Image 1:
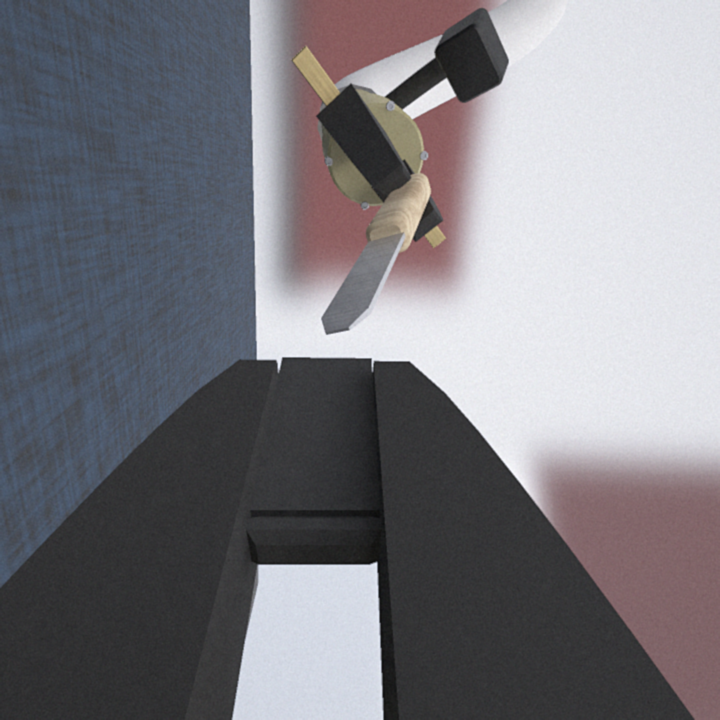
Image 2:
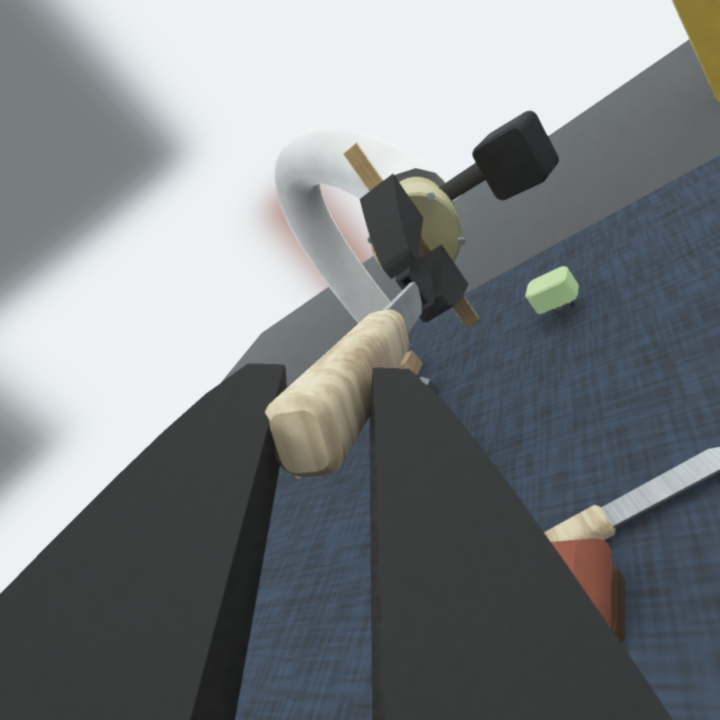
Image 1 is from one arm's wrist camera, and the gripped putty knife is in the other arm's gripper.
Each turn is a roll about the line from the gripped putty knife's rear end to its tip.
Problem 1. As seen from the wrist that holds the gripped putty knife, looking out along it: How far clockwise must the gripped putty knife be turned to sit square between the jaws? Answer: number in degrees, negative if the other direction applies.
17
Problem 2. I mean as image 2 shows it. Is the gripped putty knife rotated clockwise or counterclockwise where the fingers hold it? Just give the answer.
Counterclockwise
